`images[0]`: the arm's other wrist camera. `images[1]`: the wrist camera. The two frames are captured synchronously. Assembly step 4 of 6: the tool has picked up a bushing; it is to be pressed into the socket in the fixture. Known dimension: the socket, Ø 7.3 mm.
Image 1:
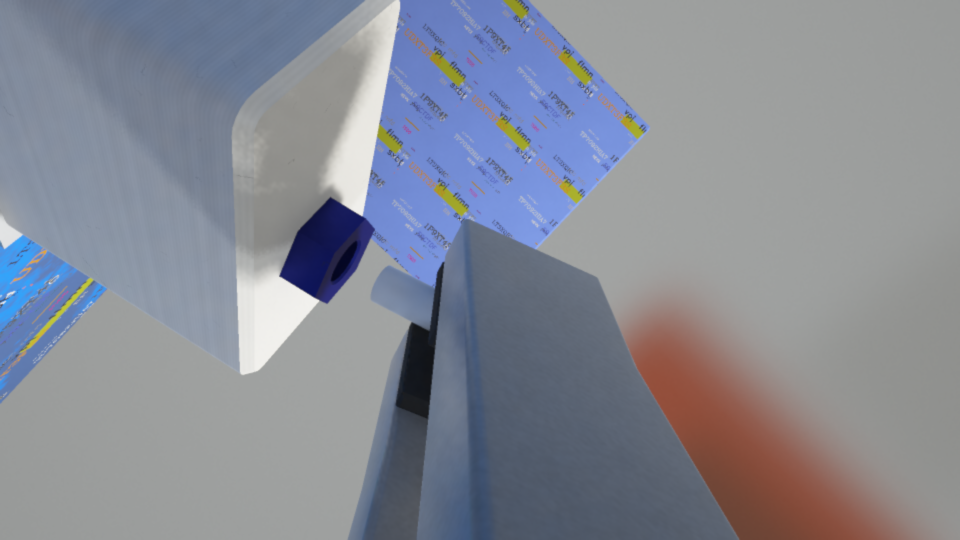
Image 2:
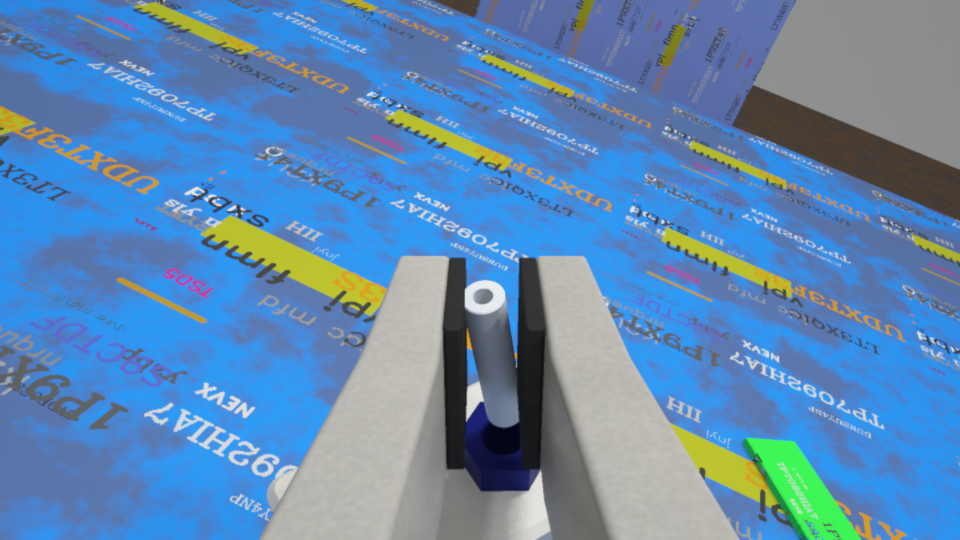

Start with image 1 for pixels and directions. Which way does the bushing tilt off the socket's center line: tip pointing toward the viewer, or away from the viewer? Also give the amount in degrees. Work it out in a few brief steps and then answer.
Tip at [381, 283]
10 mm back along its center line: [438, 312]
If it were straight, that would be at [437, 317]
The difference has a component of 1.0 px toward the viewer
At about 0.82 px/mm, that's 1.0 / 0.82 = 1.2 mm
Its rear end leans asin(1.2 / 10) = 7° that way, so its tip points away from the viewer
Answer: Away, 7°
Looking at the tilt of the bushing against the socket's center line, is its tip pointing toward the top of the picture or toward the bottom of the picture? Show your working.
Tip at [381, 283]
10 mm back along its center line: [438, 312]
If it were straight, that would be at [437, 317]
The difference has a component of 5.0 px toward the top of the picture
At about 6.7 px/mm, that's 5.0 / 6.7 = 0.7 mm
Its rear end leans asin(0.7 / 10) = 4° that way, so its tip points toward the bottom of the picture
Answer: Down
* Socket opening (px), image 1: [346, 262]
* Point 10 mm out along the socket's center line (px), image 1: [401, 296]
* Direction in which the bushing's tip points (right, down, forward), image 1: [-0.88, -0.43, 0.21]
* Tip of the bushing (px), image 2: [505, 411]
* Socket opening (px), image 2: [504, 434]
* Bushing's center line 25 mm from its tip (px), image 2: [486, 316]
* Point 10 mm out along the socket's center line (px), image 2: [505, 398]
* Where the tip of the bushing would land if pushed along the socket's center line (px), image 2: [504, 433]
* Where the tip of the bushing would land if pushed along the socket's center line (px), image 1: [346, 262]
